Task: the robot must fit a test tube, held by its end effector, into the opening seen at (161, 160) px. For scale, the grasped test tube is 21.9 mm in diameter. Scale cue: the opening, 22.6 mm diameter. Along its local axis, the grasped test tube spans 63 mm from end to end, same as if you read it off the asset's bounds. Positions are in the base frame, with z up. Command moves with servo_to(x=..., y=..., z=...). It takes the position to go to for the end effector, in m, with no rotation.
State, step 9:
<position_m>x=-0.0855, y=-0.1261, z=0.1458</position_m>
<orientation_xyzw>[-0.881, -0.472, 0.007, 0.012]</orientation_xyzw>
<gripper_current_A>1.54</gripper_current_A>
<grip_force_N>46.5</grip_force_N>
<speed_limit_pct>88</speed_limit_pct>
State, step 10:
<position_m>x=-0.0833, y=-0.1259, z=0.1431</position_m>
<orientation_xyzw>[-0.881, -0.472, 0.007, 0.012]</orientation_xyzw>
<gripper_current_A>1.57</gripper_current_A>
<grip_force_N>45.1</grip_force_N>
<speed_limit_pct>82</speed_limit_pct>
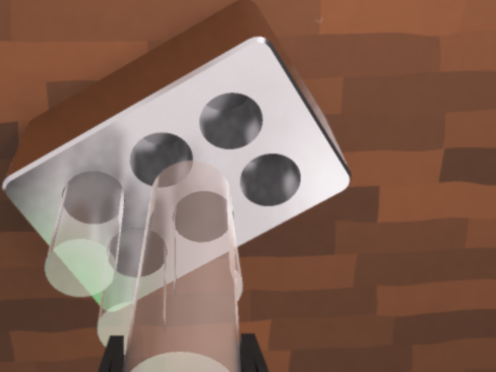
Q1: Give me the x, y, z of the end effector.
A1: x=-0.0833, y=-0.1259, z=0.1431
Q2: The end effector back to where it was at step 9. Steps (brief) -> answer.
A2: Now at x=-0.0833, y=-0.1259, z=0.1431
Move by x=-0.0022, y=-0.0002, z=0.0027
x: -0.0833 - 0.0022 = -0.0855
y: -0.1259 - 0.0002 = -0.1261
z: 0.1431 + 0.0027 = 0.1458
=> servo_to(x=-0.0855, y=-0.1261, z=0.1458)
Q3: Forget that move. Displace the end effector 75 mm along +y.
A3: servo_to(x=-0.0833, y=-0.0509, z=0.1431)
